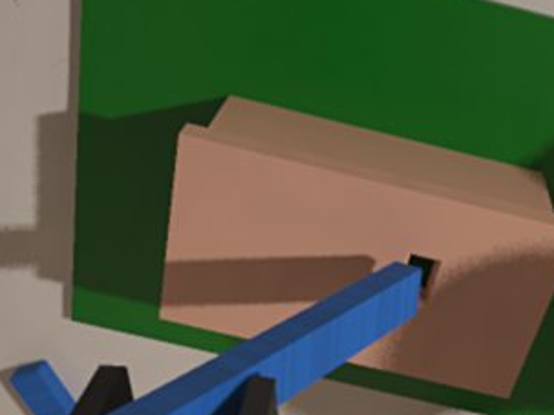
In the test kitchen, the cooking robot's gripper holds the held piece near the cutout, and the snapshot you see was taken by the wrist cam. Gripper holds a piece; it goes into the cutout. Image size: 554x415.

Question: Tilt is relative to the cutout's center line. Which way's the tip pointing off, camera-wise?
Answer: Away from the camera.
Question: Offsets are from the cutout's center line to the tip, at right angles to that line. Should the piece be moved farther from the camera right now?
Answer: Yes
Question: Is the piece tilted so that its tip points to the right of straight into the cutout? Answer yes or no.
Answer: yes
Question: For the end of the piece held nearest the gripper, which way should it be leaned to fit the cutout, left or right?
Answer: right
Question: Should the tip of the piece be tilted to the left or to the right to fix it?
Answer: The tip should be tilted to the left.
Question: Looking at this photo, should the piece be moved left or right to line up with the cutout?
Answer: It should be moved right.
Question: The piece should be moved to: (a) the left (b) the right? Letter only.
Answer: b
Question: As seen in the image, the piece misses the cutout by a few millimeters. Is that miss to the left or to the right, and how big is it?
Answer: To the left, 2.3 mm
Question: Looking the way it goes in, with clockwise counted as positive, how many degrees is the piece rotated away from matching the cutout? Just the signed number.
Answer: -11
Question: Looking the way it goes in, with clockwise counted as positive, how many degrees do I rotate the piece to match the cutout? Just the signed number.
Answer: +11
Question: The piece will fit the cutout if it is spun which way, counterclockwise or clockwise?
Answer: clockwise
